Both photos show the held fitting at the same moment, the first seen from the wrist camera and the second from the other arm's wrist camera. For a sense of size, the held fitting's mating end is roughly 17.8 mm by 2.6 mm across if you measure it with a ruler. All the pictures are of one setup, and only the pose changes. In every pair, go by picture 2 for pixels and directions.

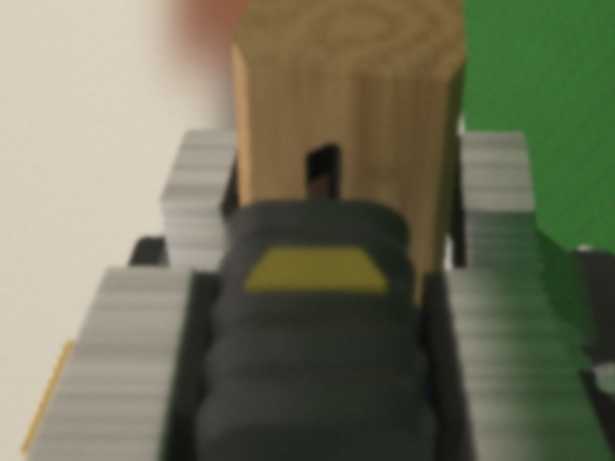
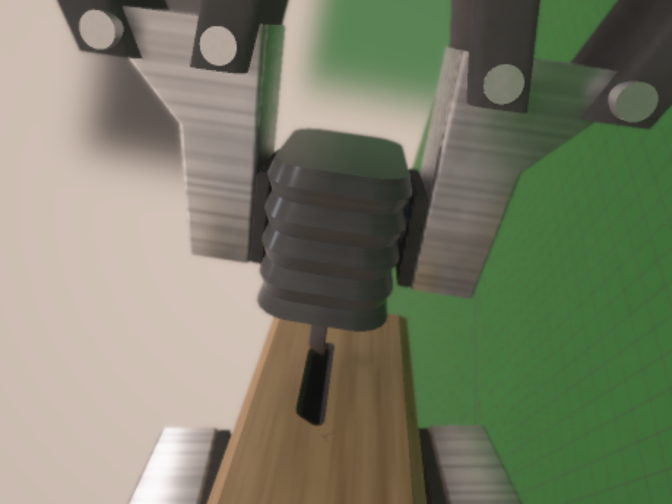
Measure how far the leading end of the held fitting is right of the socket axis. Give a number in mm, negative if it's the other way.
1
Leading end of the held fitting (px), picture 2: (320, 321)
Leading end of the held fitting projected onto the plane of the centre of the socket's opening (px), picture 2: (320, 363)
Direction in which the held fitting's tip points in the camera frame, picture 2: [-0.12, 0.93, 0.35]
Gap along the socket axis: 8 mm

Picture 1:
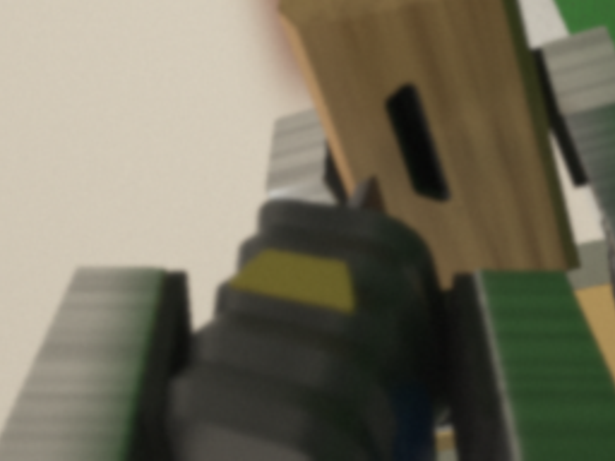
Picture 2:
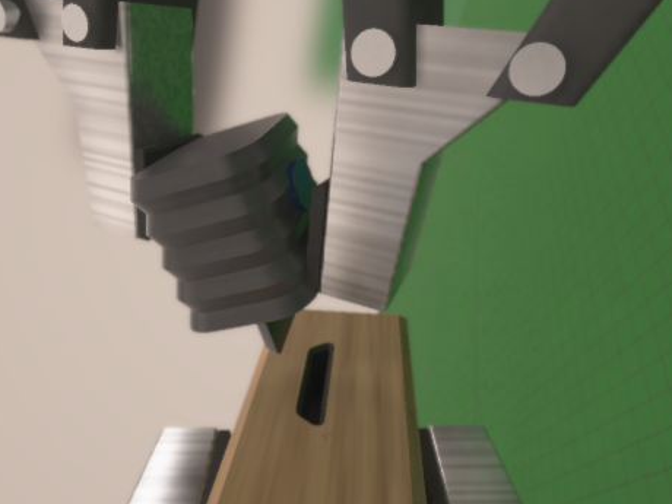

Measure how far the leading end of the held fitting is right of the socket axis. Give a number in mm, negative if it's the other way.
-5
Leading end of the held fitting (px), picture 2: (286, 319)
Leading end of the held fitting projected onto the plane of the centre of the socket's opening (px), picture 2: (288, 378)
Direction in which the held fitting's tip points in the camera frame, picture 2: [0.30, 0.90, 0.30]
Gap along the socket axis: 11 mm

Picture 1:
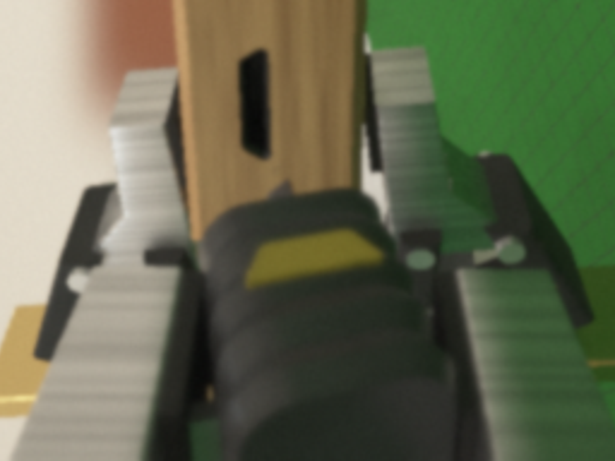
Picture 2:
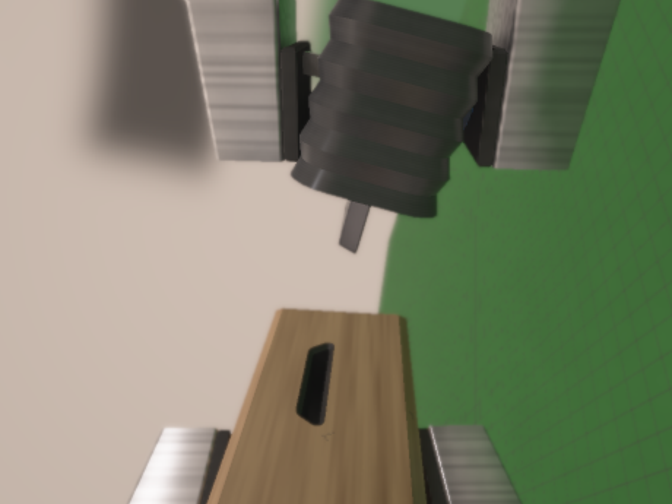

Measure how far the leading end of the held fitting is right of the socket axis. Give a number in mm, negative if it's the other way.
5
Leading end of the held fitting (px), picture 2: (349, 229)
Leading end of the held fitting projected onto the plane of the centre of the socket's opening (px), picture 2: (346, 377)
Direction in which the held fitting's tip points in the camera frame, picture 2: [-0.25, 0.92, 0.31]
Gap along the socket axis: 27 mm

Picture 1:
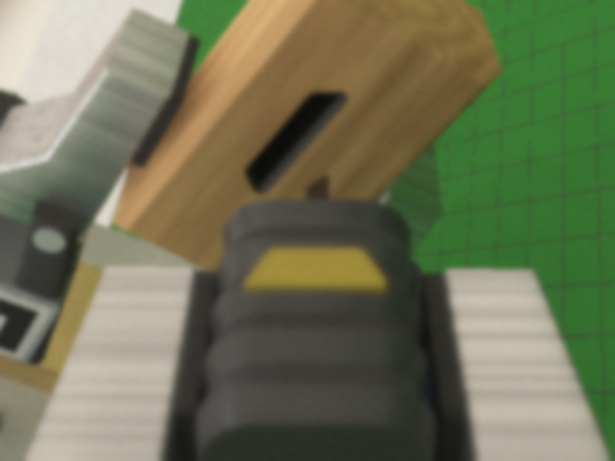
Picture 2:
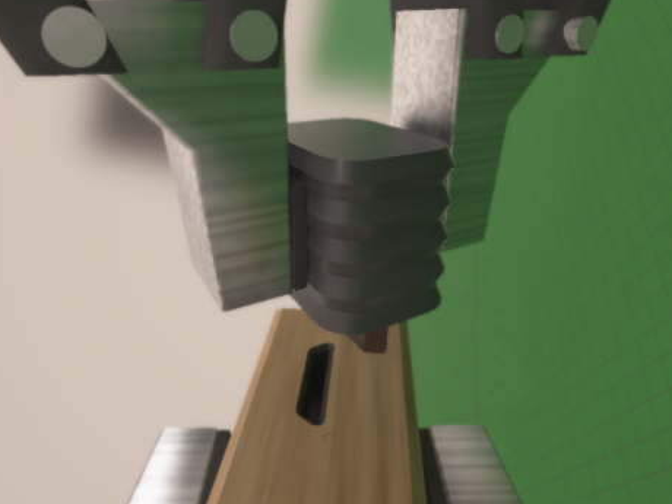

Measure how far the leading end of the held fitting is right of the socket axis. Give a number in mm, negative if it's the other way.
5
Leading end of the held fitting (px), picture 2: (345, 325)
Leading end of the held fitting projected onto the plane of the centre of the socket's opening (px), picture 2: (344, 384)
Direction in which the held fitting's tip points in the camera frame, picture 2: [0.00, 0.94, 0.34]
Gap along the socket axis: 11 mm

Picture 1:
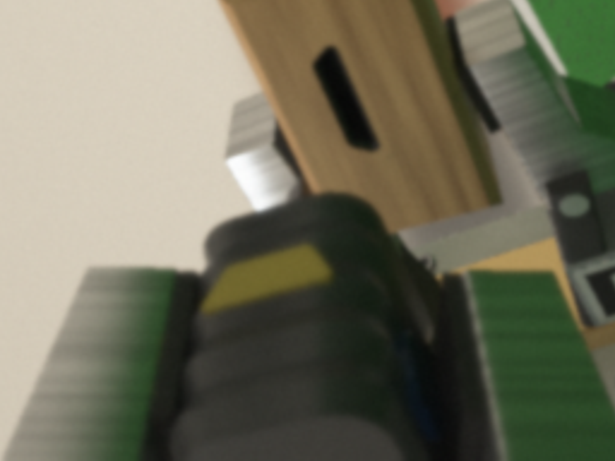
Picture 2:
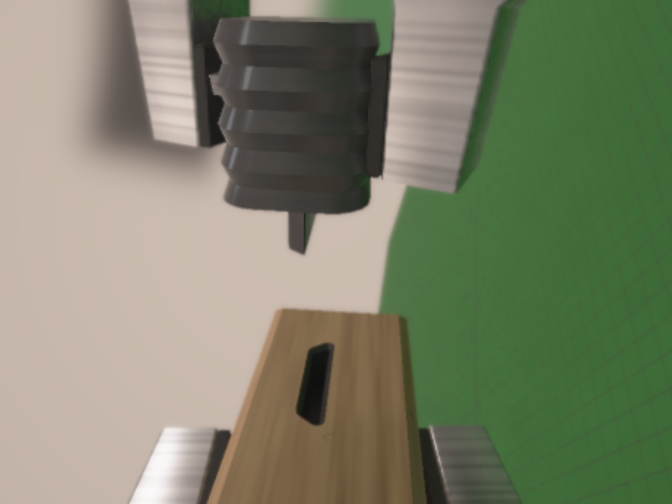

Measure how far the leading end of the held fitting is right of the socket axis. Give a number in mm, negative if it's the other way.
-2
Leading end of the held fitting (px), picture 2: (304, 228)
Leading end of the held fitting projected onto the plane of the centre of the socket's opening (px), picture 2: (306, 369)
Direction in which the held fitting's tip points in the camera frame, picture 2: [-0.02, 0.93, 0.37]
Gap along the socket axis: 26 mm
